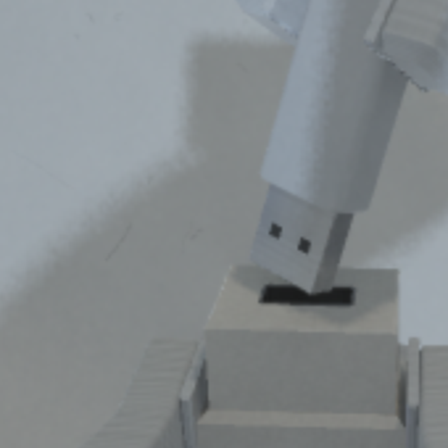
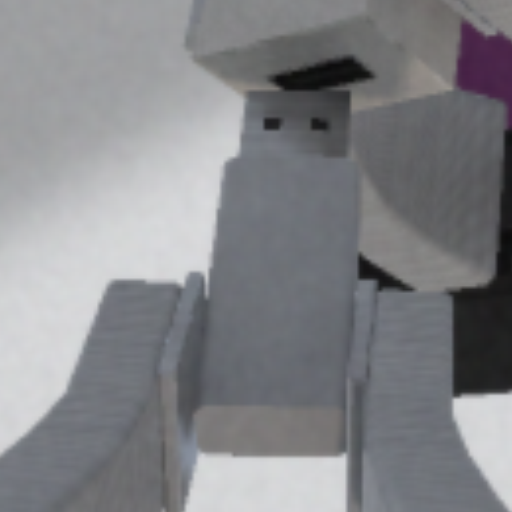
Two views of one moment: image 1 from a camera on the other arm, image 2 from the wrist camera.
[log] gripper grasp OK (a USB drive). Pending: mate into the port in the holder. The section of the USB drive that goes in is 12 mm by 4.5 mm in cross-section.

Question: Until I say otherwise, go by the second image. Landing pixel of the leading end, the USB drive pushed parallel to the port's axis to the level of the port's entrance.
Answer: [303, 80]

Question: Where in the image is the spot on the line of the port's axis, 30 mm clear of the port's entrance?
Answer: [276, 328]

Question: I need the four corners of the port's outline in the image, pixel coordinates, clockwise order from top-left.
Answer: [267, 77], [351, 56], [376, 76], [292, 95]

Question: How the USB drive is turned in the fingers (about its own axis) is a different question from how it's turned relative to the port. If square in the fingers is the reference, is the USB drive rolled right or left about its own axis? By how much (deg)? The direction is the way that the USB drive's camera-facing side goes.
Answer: 1° right

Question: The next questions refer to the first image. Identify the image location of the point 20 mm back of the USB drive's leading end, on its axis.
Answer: [329, 138]

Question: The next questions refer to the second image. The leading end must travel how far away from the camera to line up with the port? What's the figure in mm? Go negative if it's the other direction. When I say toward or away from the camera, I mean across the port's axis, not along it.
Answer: -1.7

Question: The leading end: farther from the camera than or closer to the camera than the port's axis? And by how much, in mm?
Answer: 1.7 mm farther

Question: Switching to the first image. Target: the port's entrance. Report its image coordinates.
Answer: [308, 295]

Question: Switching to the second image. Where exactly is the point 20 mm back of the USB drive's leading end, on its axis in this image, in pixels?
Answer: [288, 238]

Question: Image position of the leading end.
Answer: [299, 103]

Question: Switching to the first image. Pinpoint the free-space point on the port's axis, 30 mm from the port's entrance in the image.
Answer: [304, 88]

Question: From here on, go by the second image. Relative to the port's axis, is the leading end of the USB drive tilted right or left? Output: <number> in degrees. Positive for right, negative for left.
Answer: -4

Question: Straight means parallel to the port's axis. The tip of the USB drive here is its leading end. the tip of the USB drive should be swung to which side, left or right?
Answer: right

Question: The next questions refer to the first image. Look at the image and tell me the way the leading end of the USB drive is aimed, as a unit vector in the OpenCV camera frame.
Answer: [-0.29, 0.94, 0.17]

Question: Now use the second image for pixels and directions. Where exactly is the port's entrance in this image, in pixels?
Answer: [321, 76]

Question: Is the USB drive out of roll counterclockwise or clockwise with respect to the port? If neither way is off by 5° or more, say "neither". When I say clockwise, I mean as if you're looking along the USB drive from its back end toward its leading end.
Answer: Clockwise

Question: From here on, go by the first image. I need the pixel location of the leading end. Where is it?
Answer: [289, 275]

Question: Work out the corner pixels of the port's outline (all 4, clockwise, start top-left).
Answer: [266, 285], [353, 288], [350, 305], [261, 302]

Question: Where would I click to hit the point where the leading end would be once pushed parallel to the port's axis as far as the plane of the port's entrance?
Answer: [289, 294]

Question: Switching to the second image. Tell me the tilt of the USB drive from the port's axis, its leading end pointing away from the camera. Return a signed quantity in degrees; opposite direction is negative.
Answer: 19

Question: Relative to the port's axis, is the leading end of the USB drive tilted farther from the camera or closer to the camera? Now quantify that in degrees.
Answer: 19° farther

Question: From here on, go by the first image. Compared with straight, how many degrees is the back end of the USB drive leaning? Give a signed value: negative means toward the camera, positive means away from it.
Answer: +9°

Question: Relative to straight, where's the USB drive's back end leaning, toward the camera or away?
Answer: It's leaning away from the camera.
